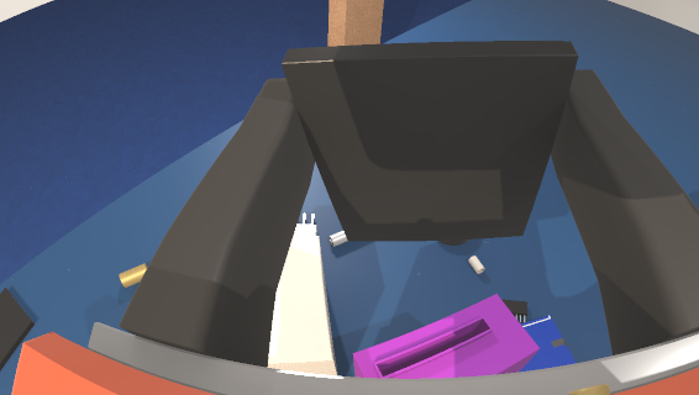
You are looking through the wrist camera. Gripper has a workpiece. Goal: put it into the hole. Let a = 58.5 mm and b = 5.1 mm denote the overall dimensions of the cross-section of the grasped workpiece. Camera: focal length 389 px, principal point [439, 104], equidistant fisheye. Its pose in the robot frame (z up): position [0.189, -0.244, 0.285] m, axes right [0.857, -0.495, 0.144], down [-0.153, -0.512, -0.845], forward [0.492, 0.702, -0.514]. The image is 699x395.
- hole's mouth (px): [436, 347]
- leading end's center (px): [435, 234]
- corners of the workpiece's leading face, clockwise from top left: [349, 228], [520, 223], [522, 236], [348, 241]
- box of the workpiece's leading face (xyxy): [348, 223, 522, 241]
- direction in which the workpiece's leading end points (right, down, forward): [0.01, 0.73, 0.68]
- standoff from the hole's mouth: 82.9 mm
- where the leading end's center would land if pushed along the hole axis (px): [412, 335]
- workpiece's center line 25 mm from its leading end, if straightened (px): [447, 180]
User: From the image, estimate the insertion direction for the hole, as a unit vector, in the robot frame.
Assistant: [0.00, 0.00, -1.00]
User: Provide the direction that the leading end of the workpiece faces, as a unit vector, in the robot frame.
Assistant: [0.23, 0.10, -0.97]
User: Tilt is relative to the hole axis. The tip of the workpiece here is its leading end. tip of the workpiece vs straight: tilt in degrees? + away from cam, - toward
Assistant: +14°
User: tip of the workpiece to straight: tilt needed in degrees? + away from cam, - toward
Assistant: -14°
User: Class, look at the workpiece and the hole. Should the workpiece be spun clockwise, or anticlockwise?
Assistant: anticlockwise
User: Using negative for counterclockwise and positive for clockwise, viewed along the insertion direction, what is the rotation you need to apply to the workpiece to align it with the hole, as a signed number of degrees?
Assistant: -27°
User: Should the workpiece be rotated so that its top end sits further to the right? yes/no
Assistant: yes
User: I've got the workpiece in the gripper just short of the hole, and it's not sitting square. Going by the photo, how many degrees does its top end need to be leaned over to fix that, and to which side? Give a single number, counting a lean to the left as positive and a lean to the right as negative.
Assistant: -6°
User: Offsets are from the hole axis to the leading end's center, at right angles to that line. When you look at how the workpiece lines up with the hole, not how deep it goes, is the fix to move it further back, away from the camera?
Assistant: No
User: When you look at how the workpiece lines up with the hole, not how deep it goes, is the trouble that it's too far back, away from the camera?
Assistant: Yes
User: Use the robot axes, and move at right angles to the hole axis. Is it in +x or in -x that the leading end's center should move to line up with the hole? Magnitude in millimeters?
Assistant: 7.4 mm +x
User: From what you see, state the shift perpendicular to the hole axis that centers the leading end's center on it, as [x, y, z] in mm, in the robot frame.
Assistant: [7.4, -10.7, 0.0]
